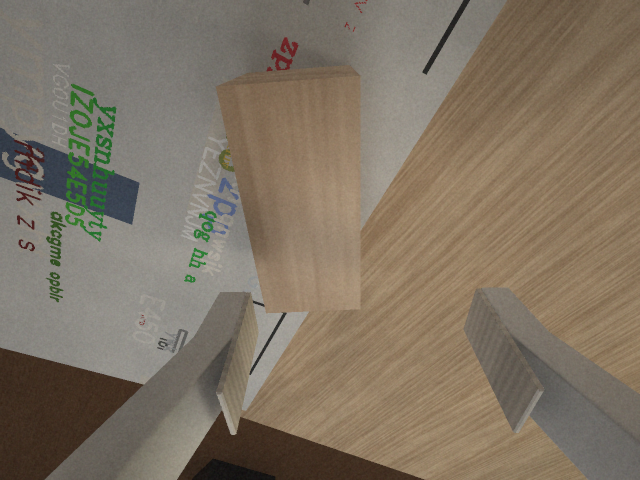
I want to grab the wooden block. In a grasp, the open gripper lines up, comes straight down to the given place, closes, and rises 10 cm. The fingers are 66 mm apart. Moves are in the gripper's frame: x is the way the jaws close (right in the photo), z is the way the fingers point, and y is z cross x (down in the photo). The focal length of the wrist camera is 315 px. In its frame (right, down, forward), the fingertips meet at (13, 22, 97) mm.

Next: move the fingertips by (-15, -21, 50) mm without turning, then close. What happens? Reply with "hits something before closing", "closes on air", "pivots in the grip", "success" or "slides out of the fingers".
success

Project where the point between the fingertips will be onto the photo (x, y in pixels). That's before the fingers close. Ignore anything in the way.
(313, 185)
